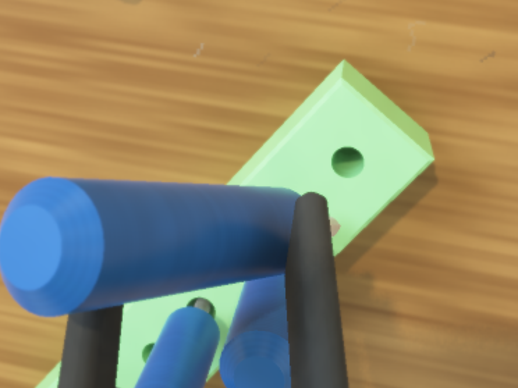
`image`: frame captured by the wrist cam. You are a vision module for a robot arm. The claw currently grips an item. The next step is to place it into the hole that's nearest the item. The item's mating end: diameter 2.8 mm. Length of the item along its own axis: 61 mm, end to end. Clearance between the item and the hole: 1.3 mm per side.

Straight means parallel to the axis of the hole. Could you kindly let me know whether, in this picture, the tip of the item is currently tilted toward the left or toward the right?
The tip is tilted toward the right.
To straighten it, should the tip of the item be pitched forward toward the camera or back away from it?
The tip should be pitched forward toward the camera.
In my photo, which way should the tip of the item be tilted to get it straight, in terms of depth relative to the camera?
Toward the camera
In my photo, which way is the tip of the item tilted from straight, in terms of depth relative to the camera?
Away from the camera
